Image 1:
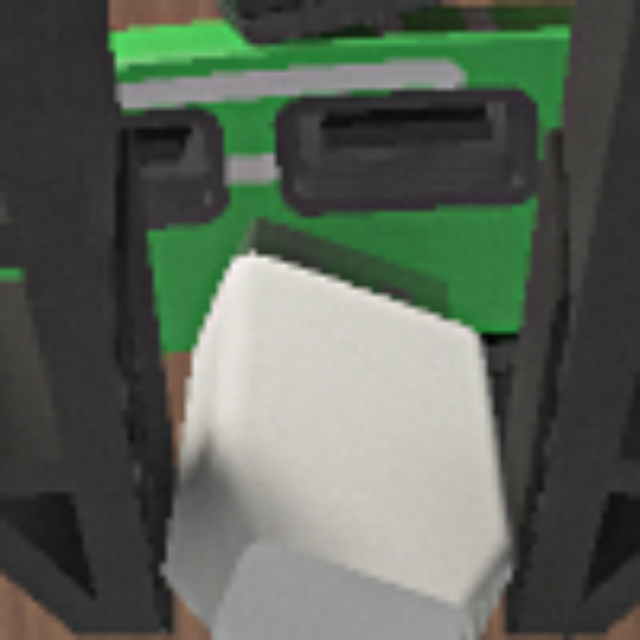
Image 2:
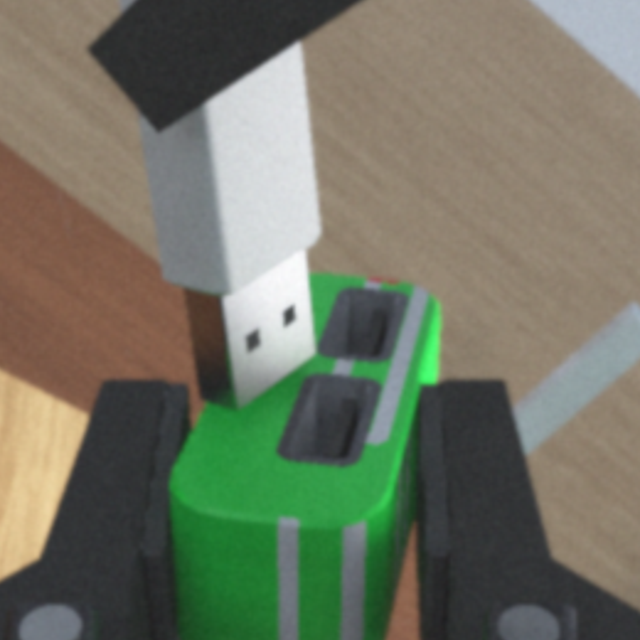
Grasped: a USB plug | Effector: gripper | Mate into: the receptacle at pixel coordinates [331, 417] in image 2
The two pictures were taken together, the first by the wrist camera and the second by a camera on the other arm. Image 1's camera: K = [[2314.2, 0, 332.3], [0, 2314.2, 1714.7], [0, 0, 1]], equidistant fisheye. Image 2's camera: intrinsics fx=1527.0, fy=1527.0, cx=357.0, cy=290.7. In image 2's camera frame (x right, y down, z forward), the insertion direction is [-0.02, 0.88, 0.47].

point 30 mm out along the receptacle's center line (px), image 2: (336, 99)
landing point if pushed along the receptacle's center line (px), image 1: (337, 277)
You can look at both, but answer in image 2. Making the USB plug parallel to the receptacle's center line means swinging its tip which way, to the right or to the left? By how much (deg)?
left, 6.1°
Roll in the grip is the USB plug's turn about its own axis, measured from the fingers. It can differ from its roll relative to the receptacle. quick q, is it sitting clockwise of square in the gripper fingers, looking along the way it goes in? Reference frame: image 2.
yes
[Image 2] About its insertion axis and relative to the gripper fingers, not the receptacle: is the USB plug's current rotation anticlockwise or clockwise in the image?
clockwise
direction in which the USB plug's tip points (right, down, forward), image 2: [0.08, 0.89, 0.44]
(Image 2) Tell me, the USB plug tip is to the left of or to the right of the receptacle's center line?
left
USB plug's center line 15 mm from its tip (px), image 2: (239, 229)
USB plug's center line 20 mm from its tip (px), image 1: (338, 401)
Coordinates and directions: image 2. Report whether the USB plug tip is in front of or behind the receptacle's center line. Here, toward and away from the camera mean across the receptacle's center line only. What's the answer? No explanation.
behind
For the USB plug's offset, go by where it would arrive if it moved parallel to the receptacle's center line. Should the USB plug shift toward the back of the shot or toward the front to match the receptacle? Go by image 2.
Toward the front
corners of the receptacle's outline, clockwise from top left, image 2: (315, 378), (371, 384), (347, 460), (287, 453)
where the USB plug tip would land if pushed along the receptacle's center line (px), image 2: (259, 382)
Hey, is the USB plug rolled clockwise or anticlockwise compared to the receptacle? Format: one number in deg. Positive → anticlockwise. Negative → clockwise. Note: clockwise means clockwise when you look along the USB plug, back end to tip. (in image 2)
-25.4
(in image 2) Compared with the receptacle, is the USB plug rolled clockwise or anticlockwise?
clockwise
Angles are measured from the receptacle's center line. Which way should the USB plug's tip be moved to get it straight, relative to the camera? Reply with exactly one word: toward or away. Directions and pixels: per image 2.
away
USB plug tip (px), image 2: (259, 377)
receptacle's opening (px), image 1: (408, 150)
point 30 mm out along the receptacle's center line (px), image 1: (426, 253)
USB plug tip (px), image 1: (337, 279)
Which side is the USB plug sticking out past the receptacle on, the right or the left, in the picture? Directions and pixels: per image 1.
left
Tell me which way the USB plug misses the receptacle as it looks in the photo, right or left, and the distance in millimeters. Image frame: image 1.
Left, 4 millimeters
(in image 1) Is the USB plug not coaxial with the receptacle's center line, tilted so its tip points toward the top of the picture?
yes
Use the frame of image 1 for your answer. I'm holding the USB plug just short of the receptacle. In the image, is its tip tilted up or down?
Up
